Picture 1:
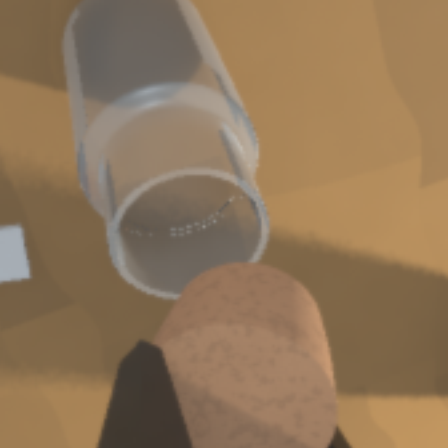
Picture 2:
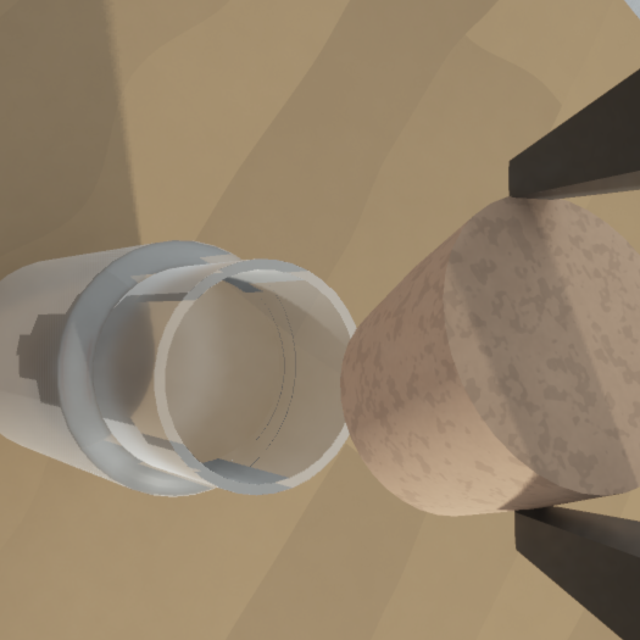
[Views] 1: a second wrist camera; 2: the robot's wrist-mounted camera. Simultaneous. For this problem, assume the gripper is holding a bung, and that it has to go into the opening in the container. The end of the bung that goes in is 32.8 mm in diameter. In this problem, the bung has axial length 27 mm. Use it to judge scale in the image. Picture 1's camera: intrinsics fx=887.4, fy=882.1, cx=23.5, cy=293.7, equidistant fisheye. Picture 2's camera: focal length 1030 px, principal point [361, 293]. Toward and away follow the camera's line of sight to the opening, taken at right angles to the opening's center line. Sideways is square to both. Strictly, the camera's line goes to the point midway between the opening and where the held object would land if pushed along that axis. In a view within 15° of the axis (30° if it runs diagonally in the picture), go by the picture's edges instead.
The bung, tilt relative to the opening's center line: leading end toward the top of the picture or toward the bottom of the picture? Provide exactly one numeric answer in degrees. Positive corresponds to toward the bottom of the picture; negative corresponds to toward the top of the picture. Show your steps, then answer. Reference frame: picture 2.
Leading end at [438, 402]
20 mm back along its center line: [536, 355]
If it were straight, that would be at [544, 415]
The difference has a component of 58.2 px toward the top of the picture
At about 8.76 px/mm, that's 58.2 / 8.76 = 6.6 mm
Its rear end leans asin(6.6 / 20) = 19° that way, so its leading end points toward the bottom of the picture
Answer: +19

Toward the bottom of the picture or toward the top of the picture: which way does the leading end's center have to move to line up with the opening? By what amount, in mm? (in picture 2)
1.0 mm up

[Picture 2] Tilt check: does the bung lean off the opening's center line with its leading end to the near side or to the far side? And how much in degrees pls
3 deg to the far side

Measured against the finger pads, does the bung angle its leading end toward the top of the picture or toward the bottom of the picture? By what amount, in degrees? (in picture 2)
20 deg down

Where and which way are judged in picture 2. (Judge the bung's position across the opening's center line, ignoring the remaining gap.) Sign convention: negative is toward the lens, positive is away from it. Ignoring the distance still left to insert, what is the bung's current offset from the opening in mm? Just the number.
6.5

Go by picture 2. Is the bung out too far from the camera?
Yes

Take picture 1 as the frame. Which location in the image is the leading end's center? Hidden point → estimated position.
[246, 330]

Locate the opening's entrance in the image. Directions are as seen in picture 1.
[189, 237]

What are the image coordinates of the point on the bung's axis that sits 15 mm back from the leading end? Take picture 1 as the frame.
[239, 374]

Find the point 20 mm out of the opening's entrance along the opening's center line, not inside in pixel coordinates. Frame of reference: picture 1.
[204, 294]

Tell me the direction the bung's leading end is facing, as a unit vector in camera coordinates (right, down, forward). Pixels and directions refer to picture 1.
[0.28, -0.49, 0.83]

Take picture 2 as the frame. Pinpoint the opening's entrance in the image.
[265, 376]

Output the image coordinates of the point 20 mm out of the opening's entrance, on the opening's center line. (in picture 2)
[332, 383]

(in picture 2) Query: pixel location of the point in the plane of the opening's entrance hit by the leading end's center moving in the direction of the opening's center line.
[301, 386]

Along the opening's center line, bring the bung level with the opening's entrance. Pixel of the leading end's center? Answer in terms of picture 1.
[213, 220]

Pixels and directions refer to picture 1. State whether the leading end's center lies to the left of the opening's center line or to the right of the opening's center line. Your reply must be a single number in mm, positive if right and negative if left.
+6.1

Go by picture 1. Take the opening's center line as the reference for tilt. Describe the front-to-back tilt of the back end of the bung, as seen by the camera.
Leaning toward the camera

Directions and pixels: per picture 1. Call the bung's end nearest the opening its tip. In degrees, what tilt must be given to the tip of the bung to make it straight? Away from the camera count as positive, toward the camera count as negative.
-15°
